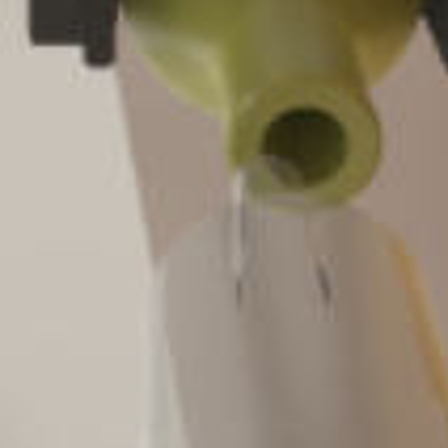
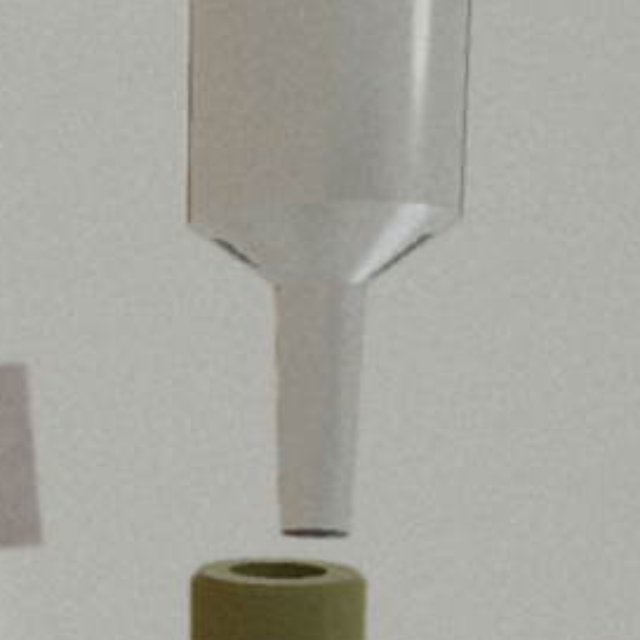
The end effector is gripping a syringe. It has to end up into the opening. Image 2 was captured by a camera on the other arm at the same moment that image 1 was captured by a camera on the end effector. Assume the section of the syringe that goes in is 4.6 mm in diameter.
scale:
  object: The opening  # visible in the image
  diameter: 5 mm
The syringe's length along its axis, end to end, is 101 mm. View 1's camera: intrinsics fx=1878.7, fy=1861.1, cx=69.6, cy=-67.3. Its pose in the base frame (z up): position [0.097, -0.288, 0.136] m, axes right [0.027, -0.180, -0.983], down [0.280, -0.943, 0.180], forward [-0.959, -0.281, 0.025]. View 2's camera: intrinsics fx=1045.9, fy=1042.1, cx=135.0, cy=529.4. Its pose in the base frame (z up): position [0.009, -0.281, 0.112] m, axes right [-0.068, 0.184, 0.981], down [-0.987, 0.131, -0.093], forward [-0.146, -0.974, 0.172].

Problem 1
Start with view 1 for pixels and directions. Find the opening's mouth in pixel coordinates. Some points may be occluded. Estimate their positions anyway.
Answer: (304, 147)

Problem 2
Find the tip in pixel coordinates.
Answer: (267, 185)

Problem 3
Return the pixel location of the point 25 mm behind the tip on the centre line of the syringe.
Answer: (302, 429)

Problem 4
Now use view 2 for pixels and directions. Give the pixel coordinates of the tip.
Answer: (314, 533)

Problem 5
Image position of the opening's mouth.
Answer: (278, 570)

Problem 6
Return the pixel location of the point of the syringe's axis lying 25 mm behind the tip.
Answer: (326, 26)

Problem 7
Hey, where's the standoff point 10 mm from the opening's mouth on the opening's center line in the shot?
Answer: (281, 370)

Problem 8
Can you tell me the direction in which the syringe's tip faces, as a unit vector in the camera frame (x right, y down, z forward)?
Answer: [0.00, 0.99, 0.13]

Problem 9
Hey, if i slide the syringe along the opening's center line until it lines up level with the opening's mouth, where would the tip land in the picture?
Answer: (314, 564)

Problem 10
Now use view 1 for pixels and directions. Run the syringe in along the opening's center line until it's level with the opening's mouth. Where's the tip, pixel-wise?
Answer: (266, 173)

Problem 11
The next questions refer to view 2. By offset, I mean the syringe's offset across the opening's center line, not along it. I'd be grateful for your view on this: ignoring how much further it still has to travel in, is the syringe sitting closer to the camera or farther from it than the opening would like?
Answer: farther

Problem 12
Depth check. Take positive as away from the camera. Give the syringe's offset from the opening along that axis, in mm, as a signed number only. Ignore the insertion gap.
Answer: +2.0

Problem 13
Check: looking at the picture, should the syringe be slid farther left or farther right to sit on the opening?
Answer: Farther left

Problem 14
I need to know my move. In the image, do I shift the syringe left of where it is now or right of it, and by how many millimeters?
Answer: Left of it, 1.8 mm

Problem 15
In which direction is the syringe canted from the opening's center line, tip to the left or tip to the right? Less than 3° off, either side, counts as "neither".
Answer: neither

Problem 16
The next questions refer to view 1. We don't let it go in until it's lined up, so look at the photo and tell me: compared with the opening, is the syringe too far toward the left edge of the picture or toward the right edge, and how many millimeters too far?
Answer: Toward the left edge, 2.4 mm

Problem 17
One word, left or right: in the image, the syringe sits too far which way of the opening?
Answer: left
